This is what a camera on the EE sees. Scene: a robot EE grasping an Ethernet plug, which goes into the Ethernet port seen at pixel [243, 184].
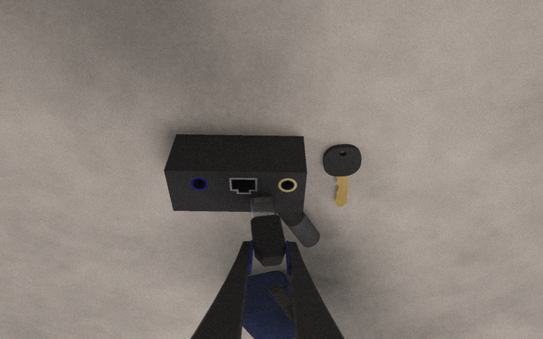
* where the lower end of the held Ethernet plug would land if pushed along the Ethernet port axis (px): (261, 198)

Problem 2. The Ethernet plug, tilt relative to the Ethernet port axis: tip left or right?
left
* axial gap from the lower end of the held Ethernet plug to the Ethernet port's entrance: 2.1 mm

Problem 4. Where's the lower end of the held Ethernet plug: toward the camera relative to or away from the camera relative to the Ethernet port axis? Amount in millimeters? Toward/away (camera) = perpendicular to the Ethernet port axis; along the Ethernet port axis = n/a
away, 9.2 mm

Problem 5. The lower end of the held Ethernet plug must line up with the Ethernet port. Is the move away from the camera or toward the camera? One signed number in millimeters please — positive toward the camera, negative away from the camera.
9.2
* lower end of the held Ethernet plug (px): (261, 201)
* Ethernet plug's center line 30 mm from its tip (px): (269, 247)
